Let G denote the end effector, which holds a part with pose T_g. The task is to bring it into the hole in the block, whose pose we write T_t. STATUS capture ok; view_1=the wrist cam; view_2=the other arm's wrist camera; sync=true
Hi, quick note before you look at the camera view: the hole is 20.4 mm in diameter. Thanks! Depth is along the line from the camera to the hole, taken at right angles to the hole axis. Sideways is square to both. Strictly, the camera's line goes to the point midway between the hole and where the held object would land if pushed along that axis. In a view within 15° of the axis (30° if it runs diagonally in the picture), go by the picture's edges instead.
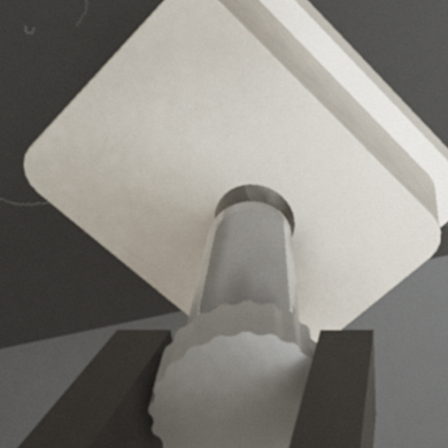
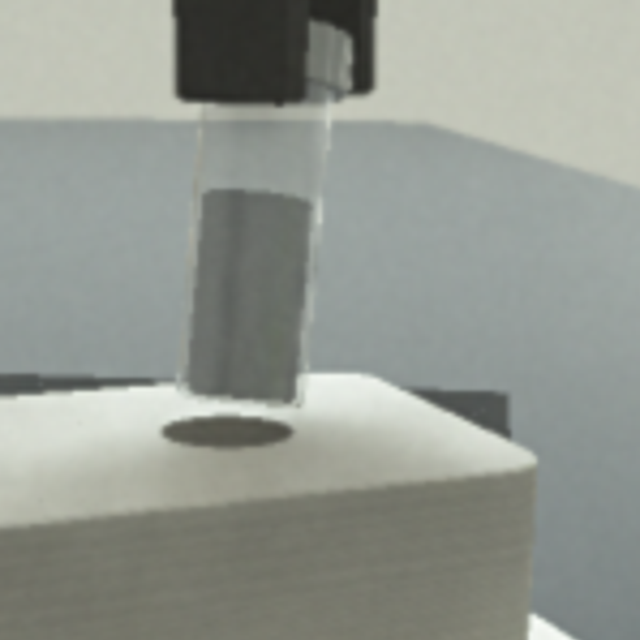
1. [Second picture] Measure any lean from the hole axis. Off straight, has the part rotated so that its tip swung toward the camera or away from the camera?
Toward the camera

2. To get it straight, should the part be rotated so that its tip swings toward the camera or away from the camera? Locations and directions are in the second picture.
Away from the camera

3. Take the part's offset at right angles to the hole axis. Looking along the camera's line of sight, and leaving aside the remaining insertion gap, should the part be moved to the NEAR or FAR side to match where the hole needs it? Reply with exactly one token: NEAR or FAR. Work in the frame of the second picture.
FAR

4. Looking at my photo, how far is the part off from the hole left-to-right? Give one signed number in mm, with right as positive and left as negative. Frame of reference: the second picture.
+2 mm

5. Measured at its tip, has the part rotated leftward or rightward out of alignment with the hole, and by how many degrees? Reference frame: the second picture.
Leftward, 5°

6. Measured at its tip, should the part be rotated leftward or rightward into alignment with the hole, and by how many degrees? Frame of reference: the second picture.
Rightward, 5°

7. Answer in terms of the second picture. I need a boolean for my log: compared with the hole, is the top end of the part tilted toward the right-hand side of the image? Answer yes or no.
yes
